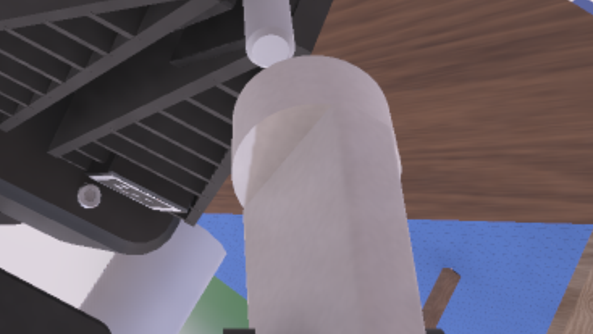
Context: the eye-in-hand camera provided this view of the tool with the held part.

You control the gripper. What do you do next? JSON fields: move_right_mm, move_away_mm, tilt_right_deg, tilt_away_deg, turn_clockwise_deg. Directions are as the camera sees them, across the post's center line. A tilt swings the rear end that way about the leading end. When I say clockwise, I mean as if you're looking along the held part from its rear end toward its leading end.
{"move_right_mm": -3.1, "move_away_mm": 0.1, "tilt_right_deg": 1, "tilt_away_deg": 1, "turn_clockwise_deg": 0}
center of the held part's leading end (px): (310, 120)
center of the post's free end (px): (270, 50)
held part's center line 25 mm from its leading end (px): (331, 318)
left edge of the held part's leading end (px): (233, 128)
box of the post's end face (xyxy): [252, 34, 289, 66]
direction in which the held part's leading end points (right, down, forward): [0.04, -0.44, 0.89]
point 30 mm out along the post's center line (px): (289, 250)
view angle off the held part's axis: 34 degrees
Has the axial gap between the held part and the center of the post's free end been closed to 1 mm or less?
no
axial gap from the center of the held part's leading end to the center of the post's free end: 13.2 mm
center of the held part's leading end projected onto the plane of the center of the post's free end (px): (300, 46)
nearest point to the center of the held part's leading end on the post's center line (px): (277, 125)
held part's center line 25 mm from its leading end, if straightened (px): (339, 324)
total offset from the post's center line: 3.1 mm
